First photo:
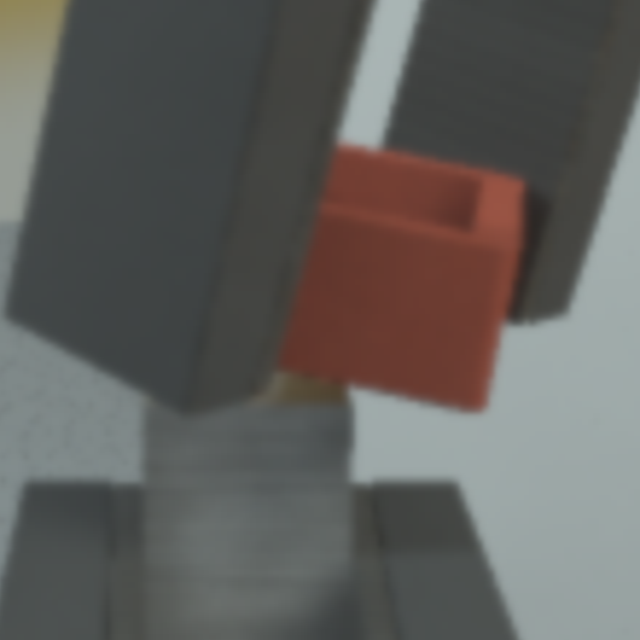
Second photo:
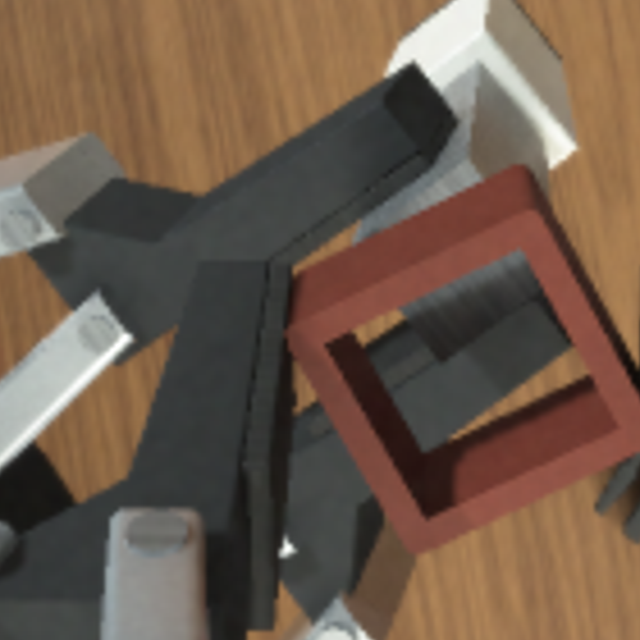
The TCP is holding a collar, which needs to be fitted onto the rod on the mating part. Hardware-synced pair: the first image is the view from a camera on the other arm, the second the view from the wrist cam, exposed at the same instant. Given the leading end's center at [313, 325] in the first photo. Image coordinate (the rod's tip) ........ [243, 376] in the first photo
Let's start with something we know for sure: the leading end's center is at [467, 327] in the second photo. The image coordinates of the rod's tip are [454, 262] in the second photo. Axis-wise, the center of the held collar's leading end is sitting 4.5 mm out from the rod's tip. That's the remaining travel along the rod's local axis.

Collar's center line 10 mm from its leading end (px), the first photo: [337, 197]
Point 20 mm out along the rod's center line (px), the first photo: [244, 116]
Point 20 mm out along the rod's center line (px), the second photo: [446, 323]
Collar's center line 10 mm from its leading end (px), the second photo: [471, 377]
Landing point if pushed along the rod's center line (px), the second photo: [468, 313]
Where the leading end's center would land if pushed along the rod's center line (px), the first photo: [312, 384]
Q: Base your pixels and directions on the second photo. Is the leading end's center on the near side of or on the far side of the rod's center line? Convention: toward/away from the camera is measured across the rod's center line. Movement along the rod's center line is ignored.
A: Far side
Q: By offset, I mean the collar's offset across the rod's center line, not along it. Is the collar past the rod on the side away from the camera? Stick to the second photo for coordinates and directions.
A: Yes
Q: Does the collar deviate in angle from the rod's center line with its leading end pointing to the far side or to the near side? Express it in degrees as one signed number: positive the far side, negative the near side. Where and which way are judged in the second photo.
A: -8.8
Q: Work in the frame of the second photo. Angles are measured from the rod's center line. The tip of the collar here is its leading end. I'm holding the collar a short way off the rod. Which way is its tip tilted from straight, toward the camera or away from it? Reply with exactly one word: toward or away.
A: toward
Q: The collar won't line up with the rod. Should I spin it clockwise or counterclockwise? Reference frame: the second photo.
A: Spin it 10.5° counterclockwise.
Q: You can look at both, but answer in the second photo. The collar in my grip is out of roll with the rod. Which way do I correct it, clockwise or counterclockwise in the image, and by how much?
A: Counterclockwise, by 10.5°.
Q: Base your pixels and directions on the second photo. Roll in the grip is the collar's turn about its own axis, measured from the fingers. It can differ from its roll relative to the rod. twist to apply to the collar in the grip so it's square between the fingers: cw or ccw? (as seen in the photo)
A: cw
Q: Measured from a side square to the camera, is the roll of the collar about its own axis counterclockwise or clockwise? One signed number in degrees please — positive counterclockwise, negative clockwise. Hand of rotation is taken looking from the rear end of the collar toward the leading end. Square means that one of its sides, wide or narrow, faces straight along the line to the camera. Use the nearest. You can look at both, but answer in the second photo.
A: 22.4
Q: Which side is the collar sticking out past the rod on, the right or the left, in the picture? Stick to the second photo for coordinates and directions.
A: right
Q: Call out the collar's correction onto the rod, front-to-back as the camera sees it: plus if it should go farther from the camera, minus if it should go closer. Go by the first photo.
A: +1.8 mm
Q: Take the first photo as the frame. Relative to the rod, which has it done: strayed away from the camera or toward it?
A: toward
